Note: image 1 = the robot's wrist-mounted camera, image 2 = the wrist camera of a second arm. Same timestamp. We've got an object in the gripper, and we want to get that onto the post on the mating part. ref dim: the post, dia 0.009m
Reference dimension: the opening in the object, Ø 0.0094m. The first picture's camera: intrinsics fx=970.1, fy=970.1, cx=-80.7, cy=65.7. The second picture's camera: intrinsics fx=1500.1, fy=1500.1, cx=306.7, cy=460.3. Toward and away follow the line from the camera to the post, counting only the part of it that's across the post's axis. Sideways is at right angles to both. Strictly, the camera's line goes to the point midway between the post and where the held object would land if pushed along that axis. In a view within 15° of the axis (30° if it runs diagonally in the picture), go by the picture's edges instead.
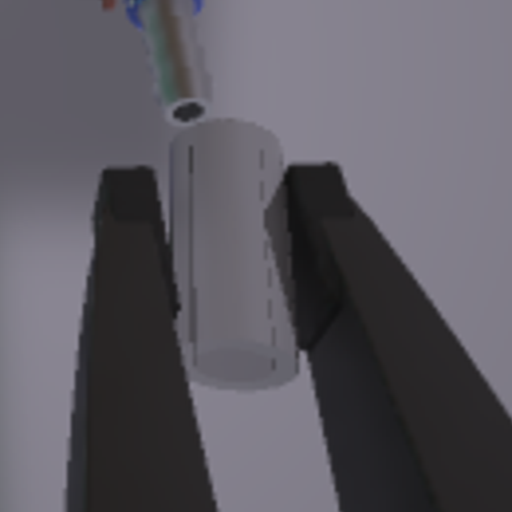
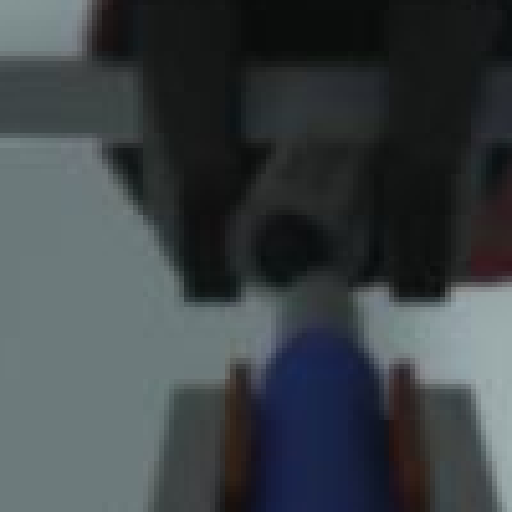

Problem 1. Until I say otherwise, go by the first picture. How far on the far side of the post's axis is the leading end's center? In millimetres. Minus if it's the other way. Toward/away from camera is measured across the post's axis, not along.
-1.4
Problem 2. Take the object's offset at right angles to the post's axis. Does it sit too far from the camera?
No.
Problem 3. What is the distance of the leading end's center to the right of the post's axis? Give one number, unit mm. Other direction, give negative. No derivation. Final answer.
3.7
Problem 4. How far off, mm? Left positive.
-3.7 mm
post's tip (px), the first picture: (188, 112)
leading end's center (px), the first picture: (224, 149)
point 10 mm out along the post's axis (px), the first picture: (201, 169)
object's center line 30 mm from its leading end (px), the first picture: (232, 353)
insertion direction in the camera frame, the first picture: [-0.01, -0.77, 0.63]
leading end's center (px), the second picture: (291, 251)
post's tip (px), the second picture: (319, 302)
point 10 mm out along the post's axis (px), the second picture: (319, 266)
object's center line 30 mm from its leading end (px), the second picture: (334, 164)
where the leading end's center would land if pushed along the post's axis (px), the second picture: (291, 280)
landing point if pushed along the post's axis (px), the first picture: (212, 101)
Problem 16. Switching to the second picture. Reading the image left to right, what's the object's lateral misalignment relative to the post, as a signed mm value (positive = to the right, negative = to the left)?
-3.0 mm
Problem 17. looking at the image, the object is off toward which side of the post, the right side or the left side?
the left side
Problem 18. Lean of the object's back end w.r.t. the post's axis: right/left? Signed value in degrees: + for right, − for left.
9.8
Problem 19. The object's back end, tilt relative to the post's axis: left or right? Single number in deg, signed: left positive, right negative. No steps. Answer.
-9.8
